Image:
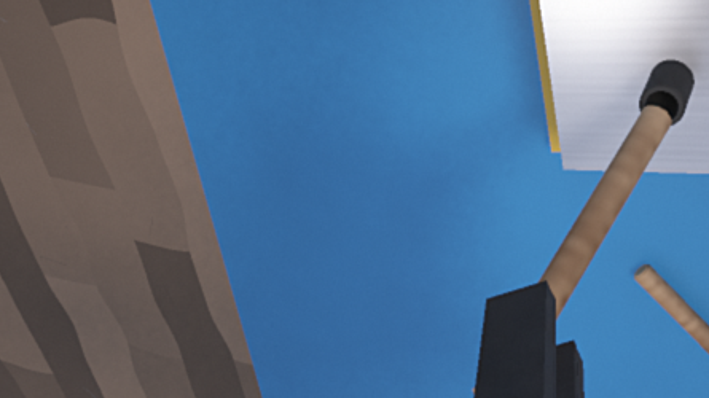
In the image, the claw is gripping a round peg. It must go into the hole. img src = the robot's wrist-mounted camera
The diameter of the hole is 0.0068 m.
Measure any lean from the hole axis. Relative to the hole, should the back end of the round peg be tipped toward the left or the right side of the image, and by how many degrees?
Toward the right side, 8 degrees

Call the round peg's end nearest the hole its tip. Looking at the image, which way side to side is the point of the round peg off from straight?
Right

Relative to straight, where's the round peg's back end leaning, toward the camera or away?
It's leaning away from the camera.

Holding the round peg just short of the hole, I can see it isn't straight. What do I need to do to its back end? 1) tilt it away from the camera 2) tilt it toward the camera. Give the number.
2

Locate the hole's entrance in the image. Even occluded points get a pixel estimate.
(661, 106)

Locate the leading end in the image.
(658, 114)

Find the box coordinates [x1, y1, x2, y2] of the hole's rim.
[644, 90, 678, 122]

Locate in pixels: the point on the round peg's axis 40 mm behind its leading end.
(559, 280)

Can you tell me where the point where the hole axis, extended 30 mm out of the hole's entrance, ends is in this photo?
(630, 186)

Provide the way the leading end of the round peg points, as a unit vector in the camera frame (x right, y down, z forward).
[0.48, -0.81, 0.33]

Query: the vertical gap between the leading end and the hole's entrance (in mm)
3.3 mm

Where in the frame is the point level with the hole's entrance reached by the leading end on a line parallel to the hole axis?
(661, 106)

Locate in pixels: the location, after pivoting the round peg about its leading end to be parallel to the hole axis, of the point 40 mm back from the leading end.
(613, 229)

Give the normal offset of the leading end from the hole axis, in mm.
0.0 mm
